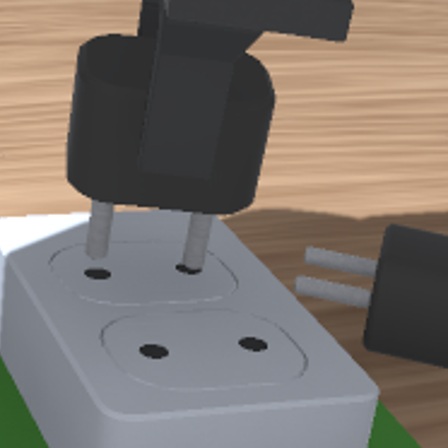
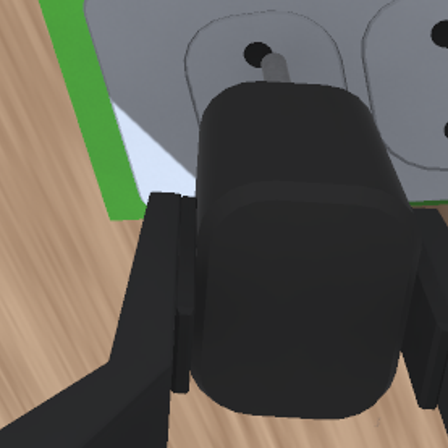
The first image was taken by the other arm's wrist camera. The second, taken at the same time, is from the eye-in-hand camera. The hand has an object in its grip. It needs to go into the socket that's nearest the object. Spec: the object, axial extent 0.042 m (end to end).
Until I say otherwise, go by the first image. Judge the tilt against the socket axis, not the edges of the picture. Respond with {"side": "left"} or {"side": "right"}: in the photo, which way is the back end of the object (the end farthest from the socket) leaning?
{"side": "right"}

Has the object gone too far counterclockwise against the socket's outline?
No

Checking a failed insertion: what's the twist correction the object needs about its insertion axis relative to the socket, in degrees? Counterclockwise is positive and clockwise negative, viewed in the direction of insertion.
16°

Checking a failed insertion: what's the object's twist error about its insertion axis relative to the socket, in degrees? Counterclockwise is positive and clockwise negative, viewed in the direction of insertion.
-16°

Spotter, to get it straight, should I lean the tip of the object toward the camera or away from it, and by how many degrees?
Toward the camera, 9°

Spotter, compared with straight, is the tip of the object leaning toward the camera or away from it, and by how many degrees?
Away from the camera, 9°

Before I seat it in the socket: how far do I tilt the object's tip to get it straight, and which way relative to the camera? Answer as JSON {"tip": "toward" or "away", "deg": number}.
{"tip": "toward", "deg": 9}
